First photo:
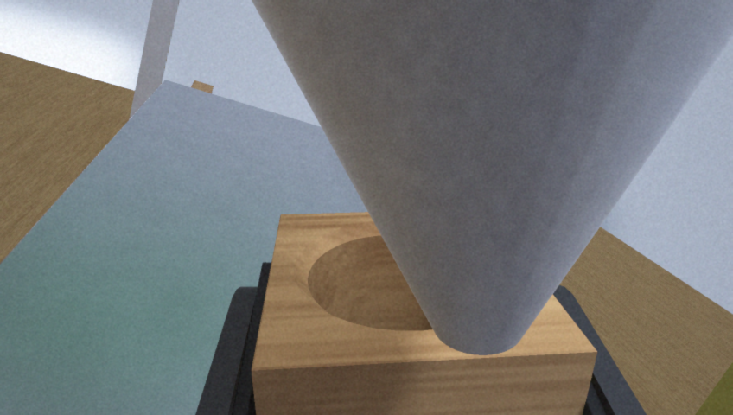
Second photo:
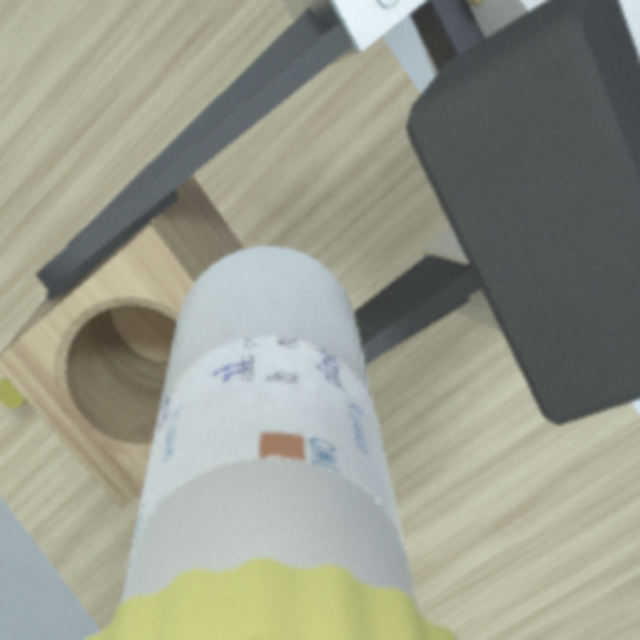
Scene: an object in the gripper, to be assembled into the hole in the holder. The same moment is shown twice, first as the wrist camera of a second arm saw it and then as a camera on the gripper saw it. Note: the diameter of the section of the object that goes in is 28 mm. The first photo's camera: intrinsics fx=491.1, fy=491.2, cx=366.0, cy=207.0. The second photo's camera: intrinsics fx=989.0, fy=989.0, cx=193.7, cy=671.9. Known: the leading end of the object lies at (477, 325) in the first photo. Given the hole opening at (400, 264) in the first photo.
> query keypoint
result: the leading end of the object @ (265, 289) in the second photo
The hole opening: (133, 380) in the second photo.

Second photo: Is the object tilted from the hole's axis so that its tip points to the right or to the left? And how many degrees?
3° left
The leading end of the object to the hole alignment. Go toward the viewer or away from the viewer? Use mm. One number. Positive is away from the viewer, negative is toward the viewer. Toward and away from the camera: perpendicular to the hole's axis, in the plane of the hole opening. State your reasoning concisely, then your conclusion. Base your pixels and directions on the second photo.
The second photo: tip at (265, 289), hole at (133, 380)
The first photo: tip at (477, 325), hole at (400, 264)
Let g be the gap along the axis, d the offset away from the second photo's camera, and s the offset to the right in the second photo
s ≈ 18.2 mm
In the second photo it looks -23.9 mm out along the axis: 0.35 g + 0.93 d - 0.12 s = -23.9
In the first photo it looks -4.5 mm out along the axis: 0.87 g + 0.36 d - 0.34 s = -4.5
Solving: g = 13.7 mm, d = -28.5 mm
Answer: 28.5
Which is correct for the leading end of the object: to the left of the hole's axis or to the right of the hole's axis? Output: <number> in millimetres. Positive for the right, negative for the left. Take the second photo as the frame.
18.2
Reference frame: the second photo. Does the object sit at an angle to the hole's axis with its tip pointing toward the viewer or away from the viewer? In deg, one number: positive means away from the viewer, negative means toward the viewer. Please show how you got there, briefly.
Tip at (265, 289)
50 mm back along its center line: (265, 405)
If it were straight, that would be at (251, 385)
The difference has a component of 14.6 px away from the viewer
At about 7.28 px/mm, that's 14.6 / 7.28 = 2.0 mm
Its back end leans asin(2.0 / 50) = 2° that way, so its tip points toward the viewer
Answer: -2
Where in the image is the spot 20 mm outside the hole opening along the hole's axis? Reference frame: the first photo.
(405, 138)
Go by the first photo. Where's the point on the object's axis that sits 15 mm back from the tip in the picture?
(482, 143)
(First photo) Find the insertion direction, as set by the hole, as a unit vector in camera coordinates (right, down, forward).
[0.00, 0.92, 0.39]
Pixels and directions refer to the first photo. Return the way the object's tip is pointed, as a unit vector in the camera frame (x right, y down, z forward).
[0.06, 0.92, 0.40]
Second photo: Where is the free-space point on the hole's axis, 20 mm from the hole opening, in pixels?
(117, 416)
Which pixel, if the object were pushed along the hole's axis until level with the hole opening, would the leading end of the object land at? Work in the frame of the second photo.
(268, 270)
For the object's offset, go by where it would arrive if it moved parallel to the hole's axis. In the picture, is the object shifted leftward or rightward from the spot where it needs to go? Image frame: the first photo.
It's shifted rightward.
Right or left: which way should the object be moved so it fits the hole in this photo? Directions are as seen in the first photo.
left
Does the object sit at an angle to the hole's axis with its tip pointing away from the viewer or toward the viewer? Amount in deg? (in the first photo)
1° away
